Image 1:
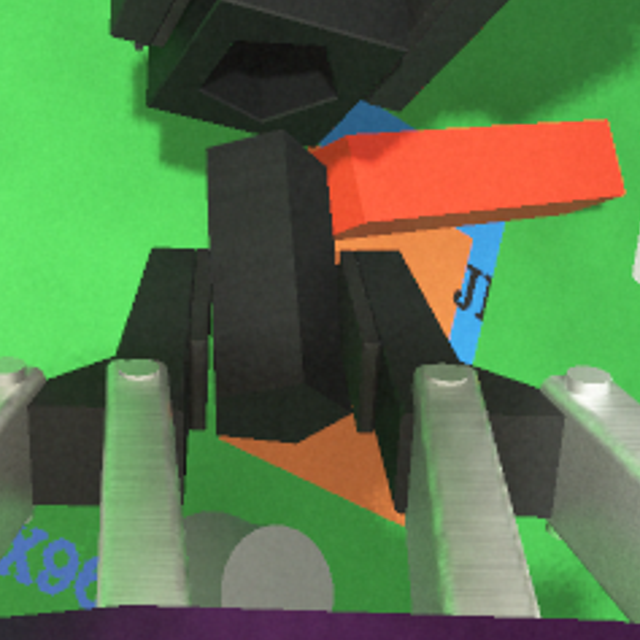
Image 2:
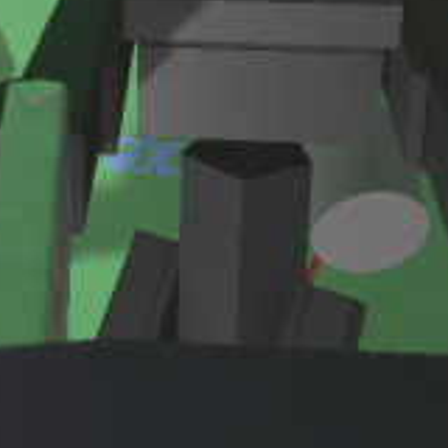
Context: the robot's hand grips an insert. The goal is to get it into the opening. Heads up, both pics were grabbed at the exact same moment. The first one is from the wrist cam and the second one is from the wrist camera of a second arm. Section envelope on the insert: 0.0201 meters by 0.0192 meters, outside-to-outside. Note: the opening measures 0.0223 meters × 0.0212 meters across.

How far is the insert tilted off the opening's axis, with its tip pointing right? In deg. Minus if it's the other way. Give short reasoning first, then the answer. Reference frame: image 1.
Tip at [260, 169]
30 mm back along its center line: [271, 333]
If it were straight, that would be at [260, 342]
The difference has a component of 11.0 px right
At about 6.79 px/mm, that's 11.0 / 6.79 = 1.6 mm
Its tail end leans asin(1.6 / 30) = 3° that way, so its tip points left
Answer: -3
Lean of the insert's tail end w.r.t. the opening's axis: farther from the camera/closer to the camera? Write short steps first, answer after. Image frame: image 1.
If it were straight, the insert would be seen about 59° from end-on
It's seen about 53° from end-on
Its tail end leans 59 - 53 = 6° closer to the camera, so its tip points farther from the camera
Answer: Closer
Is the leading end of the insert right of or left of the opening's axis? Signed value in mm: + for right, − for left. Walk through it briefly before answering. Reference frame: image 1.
Tip at [260, 169], opening at [271, 81]
Gap along the axis ≈ 14.0 mm
Pushed straight in, it lands at [259, 96]
Its miss has a component of 12.0 px left
Scale that way ≈ 6.17 px/mm
Offset = 12.0 / 6.17 = 1.9 mm
Answer: -1.9
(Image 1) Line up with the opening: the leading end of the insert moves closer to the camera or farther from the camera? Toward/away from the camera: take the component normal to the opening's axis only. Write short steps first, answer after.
Image 1: tip at [260, 169], opening at [271, 81]
Image 2: tip at [248, 148], opening at [252, 85]
Let g be the gap along the axis, d the offset away from image 1's camera, and s the offset to the right in image 1
s ≈ -2.0 mm
In image 1 it looks 13.9 mm out along the axis: 0.81 g + 0.58 d = 13.9
In image 2 it looks 9.8 mm out along the axis: 0.86 g - 0.46 d + 0.2 s = 9.8
Solving: g = 14.1 mm, d = 4.2 mm
Answer: Closer
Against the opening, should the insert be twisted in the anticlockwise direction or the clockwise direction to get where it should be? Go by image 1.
clockwise
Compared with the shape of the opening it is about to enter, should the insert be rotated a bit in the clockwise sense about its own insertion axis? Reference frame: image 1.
Yes
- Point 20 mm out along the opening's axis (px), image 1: [272, 188]
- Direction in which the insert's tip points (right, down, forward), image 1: [0.00, -0.86, 0.50]
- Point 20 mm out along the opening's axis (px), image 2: [246, 197]
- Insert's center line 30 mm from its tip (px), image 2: [241, 312]
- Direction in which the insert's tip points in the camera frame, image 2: [0.00, -0.93, -0.36]
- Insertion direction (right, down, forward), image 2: [0.00, -0.89, -0.46]
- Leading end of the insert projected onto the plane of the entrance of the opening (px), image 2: [252, 69]
